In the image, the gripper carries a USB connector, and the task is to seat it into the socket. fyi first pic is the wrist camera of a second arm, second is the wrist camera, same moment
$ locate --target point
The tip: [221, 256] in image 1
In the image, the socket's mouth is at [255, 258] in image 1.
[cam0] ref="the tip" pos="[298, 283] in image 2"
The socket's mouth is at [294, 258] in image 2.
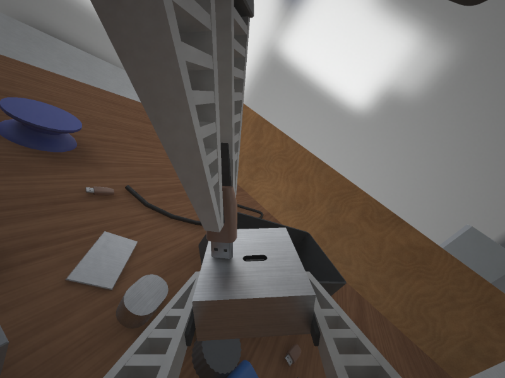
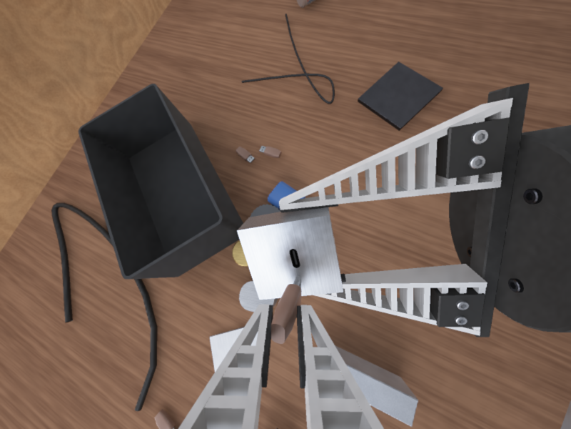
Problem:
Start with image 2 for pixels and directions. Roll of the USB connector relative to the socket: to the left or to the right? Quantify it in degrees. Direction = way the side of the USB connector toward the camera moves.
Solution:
right, 14 degrees

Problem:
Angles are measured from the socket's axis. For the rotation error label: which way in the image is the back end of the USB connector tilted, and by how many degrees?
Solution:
Left, 9°

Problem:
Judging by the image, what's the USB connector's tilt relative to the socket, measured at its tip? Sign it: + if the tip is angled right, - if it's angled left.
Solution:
9°

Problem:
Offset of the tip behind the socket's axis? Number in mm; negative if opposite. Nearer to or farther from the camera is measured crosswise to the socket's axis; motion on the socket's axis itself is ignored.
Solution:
11.7

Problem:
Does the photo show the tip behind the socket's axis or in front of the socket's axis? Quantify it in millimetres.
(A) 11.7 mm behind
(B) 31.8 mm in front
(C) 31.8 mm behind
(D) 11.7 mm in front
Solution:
A
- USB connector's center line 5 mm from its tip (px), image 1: [221, 244]
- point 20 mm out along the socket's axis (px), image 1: [255, 208]
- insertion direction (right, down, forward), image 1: [0.00, 0.95, 0.32]
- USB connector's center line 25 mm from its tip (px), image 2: [278, 330]
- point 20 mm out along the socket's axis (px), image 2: [288, 290]
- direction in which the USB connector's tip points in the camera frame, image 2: [0.31, -0.33, 0.89]
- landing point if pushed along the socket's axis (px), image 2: [298, 283]
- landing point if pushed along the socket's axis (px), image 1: [221, 257]
